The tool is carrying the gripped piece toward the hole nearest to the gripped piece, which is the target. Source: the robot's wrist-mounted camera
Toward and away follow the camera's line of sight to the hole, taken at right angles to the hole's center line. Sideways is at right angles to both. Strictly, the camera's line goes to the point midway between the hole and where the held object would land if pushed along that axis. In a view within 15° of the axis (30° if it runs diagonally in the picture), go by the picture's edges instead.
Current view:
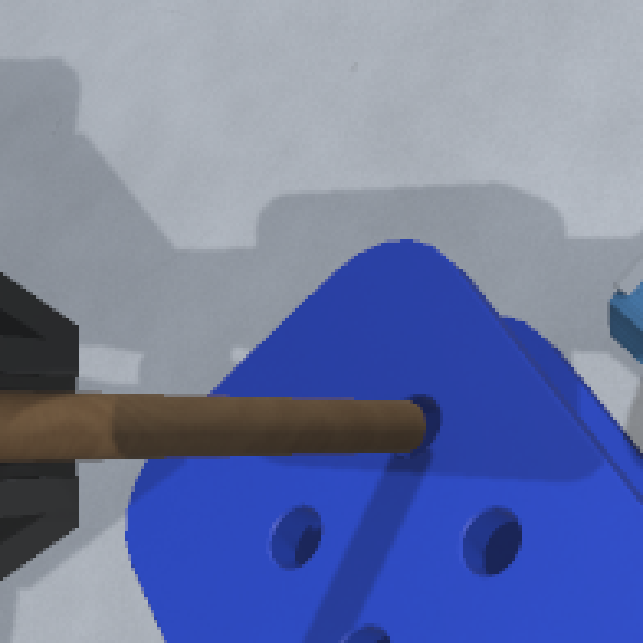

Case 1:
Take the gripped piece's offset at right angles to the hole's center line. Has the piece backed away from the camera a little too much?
No
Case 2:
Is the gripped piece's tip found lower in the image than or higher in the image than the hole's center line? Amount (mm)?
0.4 mm lower
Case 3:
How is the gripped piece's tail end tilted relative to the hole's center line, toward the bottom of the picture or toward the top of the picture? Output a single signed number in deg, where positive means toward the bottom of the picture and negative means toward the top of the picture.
+21
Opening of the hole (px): (412, 425)
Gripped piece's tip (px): (406, 426)
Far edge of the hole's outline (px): (391, 413)
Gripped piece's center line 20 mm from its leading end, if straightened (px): (289, 357)
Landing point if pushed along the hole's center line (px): (421, 435)
